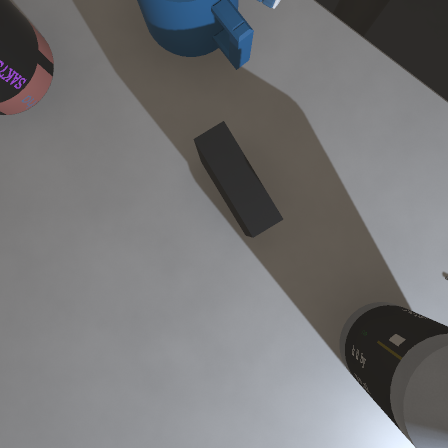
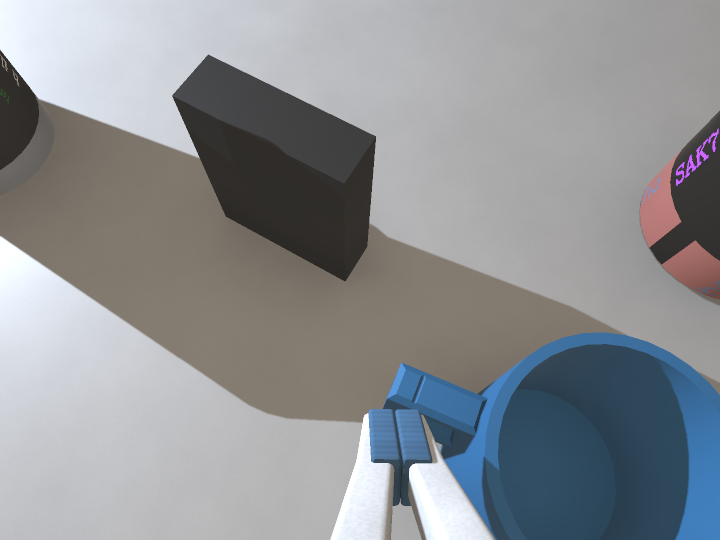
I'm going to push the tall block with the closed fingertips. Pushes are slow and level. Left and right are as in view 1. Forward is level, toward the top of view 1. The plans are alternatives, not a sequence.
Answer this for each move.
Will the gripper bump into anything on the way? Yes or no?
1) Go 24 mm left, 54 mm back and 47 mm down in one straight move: Yes
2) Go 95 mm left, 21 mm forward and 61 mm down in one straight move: Yes
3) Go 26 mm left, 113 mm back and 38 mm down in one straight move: Yes
